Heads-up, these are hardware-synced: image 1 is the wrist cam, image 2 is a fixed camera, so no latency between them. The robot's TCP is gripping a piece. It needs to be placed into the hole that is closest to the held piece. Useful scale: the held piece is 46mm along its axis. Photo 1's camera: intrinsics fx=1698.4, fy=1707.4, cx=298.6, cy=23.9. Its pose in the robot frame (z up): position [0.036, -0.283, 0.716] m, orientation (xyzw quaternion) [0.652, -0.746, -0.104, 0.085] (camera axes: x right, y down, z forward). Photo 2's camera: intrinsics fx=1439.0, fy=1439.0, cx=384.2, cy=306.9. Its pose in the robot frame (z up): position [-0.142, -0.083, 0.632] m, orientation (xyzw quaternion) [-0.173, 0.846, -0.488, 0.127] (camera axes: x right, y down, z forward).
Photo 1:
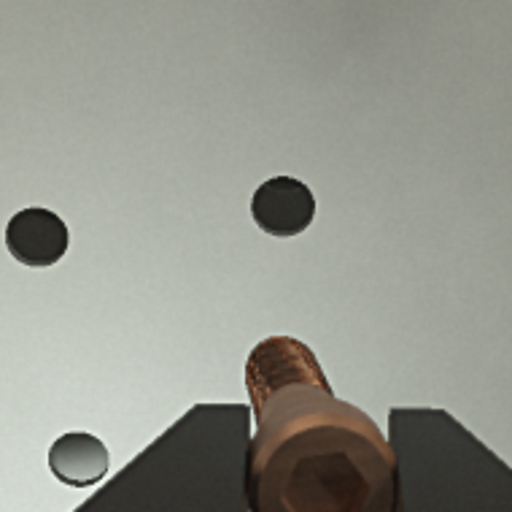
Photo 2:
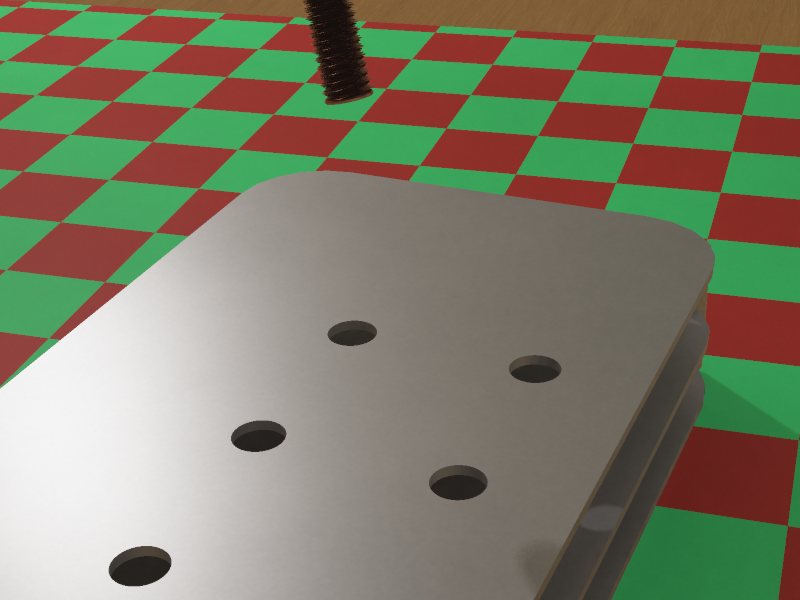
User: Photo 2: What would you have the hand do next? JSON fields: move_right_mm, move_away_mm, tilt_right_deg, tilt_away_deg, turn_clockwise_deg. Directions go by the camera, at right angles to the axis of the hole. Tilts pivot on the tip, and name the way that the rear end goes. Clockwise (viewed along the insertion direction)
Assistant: {"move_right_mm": -1.9, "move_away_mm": 0.8, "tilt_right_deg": 9, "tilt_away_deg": -13, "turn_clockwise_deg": 0}
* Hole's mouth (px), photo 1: (283, 206)
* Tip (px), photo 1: (281, 371)
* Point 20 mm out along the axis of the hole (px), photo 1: (280, 269)
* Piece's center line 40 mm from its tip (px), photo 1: (318, 472)
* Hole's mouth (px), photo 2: (352, 333)
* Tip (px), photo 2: (349, 98)
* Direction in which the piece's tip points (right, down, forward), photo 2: [0.21, 0.94, 0.28]
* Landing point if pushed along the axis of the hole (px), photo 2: (364, 334)
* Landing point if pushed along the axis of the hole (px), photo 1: (286, 221)
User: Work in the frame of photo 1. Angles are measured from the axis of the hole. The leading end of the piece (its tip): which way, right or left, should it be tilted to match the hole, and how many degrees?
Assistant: Right, 4.8°
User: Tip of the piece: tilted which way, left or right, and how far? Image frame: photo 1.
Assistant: 4.8° to the left
